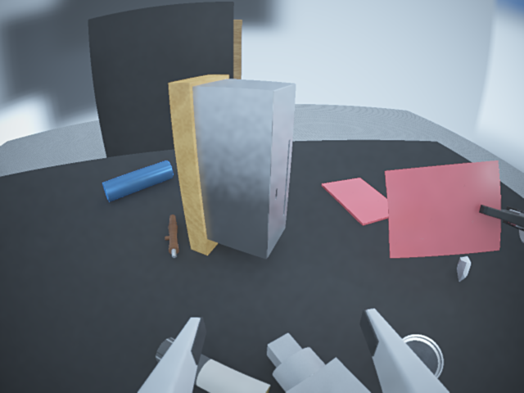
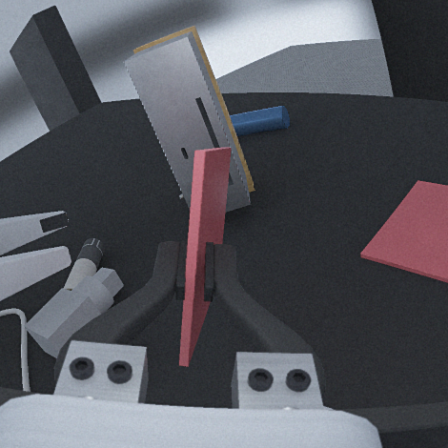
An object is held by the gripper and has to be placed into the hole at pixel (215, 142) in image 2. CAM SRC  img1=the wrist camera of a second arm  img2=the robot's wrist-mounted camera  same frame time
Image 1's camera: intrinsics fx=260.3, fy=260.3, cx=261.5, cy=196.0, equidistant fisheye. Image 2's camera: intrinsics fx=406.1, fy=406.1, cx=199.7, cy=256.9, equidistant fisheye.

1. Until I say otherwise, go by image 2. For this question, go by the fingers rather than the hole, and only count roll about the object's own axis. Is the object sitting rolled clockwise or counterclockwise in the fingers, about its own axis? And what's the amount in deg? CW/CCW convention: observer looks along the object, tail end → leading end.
1 degree clockwise

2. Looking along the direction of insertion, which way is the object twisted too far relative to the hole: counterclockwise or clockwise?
clockwise

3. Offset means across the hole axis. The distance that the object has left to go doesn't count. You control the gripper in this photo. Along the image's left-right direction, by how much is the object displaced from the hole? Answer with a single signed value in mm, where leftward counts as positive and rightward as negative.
-2.4 mm

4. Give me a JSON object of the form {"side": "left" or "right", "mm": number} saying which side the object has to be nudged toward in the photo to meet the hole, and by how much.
{"side": "left", "mm": 2.4}

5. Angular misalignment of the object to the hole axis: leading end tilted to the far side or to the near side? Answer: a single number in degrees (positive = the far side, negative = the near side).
19

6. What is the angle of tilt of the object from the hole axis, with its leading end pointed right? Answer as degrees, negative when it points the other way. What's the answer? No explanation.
6

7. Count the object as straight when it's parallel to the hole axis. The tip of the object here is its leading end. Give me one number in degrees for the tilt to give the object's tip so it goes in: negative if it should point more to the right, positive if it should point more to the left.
+6°

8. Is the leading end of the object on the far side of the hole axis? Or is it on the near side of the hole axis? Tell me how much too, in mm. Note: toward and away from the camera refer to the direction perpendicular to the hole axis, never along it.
8.1 mm to the far side

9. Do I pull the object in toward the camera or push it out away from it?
Pull it in toward the camera, 8.1 mm.
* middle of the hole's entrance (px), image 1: [286, 180]
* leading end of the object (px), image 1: [388, 215]
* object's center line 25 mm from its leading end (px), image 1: [422, 212]
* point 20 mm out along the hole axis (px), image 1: [312, 186]
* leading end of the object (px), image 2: [222, 213]
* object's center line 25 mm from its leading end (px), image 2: [216, 223]
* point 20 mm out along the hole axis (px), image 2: [215, 153]
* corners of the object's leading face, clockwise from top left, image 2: [225, 147], [231, 147], [219, 275], [213, 274]
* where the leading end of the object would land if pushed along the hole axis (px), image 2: [219, 154]
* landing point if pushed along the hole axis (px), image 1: [285, 190]

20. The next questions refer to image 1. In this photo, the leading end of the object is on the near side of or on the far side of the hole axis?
far side

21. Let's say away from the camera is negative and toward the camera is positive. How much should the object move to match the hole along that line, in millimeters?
+4.1 mm

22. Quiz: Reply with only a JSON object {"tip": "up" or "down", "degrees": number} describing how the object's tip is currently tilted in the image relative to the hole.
{"tip": "down", "degrees": 17}

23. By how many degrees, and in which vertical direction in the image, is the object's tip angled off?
17° down

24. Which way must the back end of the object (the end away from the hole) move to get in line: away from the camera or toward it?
Away from the camera

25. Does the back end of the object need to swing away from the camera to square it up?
Yes
